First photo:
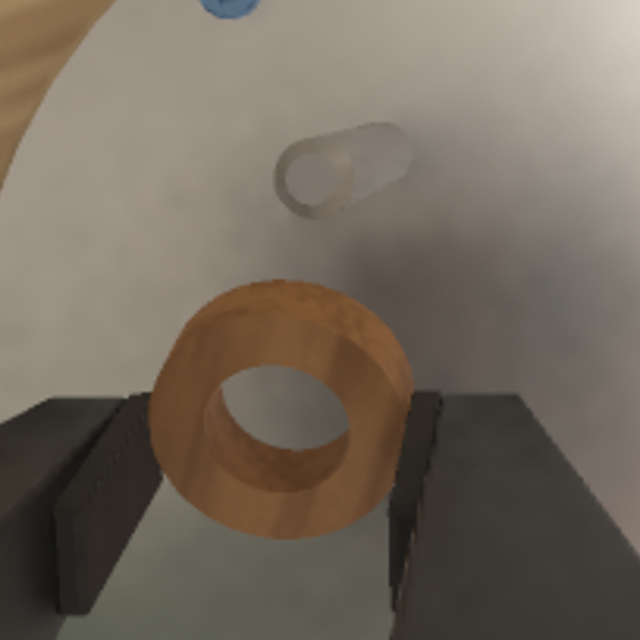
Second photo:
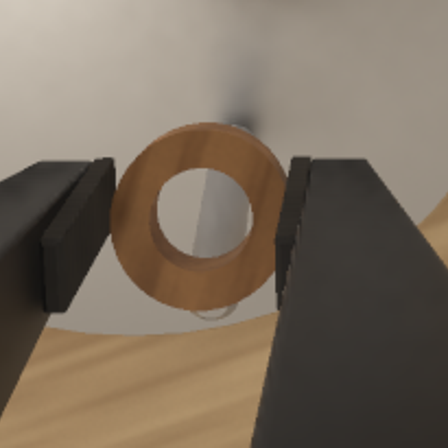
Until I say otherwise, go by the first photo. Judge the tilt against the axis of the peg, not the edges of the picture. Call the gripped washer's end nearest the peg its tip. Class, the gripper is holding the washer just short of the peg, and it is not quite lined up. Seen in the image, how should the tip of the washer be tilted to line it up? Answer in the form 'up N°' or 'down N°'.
down 20°
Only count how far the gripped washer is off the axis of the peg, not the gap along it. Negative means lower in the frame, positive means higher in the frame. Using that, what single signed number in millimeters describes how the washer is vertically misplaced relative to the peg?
-14.6 mm
